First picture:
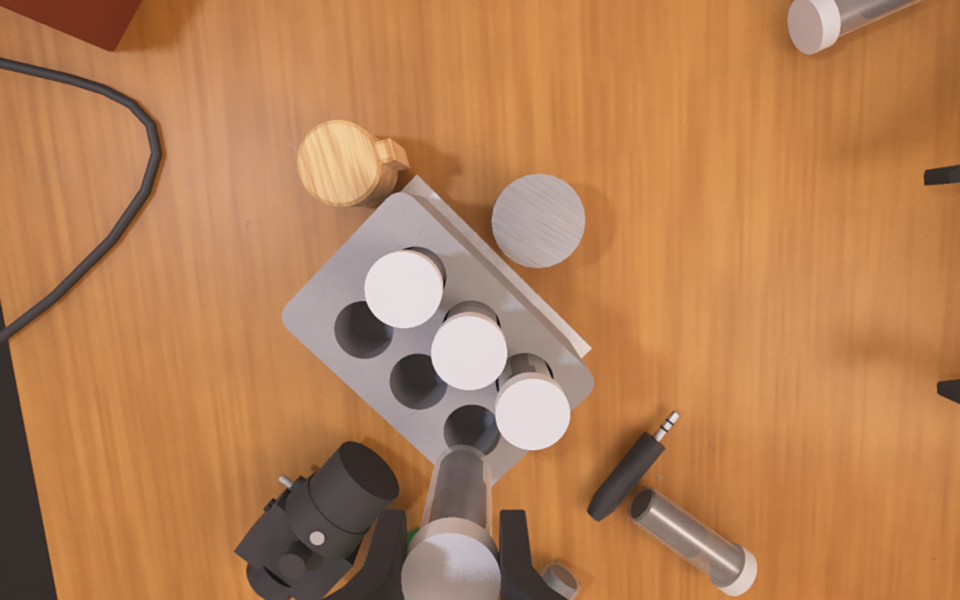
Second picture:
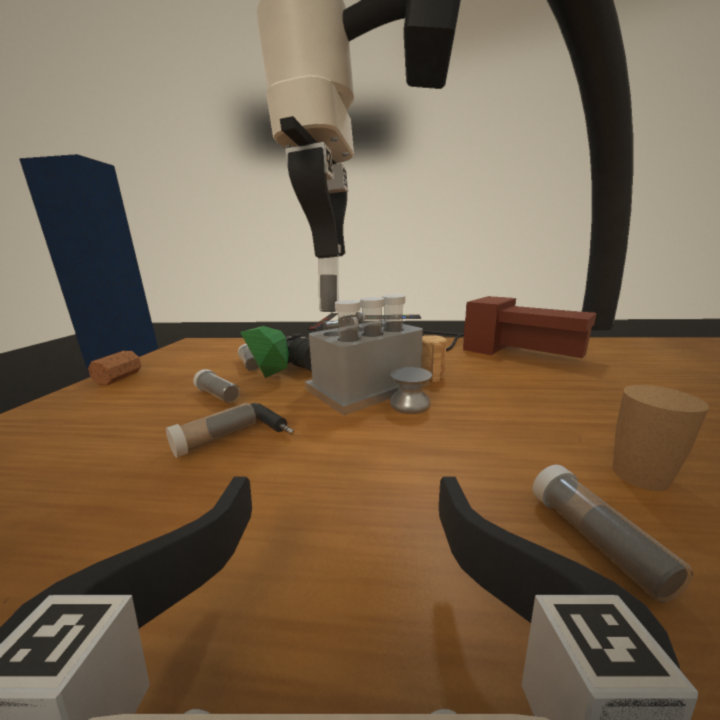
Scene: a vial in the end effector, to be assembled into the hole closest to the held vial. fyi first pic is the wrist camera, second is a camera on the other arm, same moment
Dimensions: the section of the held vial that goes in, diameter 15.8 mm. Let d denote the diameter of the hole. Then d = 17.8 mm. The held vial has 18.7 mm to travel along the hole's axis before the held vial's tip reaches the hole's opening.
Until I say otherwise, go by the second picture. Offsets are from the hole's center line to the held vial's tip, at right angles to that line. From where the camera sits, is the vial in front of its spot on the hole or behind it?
behind

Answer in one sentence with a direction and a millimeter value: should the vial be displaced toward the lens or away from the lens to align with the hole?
It should be displaced 3.3 mm toward the lens.

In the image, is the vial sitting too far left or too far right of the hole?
Left

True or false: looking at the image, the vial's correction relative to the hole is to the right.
True

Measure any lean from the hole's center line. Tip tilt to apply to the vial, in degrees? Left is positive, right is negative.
-3°

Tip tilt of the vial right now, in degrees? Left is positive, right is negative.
+3°
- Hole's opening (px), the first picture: [472, 432]
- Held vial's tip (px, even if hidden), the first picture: [462, 470]
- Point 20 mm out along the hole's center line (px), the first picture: [470, 460]
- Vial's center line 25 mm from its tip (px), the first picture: [457, 514]
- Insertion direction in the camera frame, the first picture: [0.00, -0.16, 0.99]
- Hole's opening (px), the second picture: [333, 333]
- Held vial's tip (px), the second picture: [328, 310]
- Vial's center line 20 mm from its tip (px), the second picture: [328, 285]
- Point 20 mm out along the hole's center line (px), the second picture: [332, 309]
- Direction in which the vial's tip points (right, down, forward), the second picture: [-0.02, 0.95, 0.32]
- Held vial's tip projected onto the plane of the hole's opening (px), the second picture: [330, 333]
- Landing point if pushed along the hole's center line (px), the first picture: [464, 443]
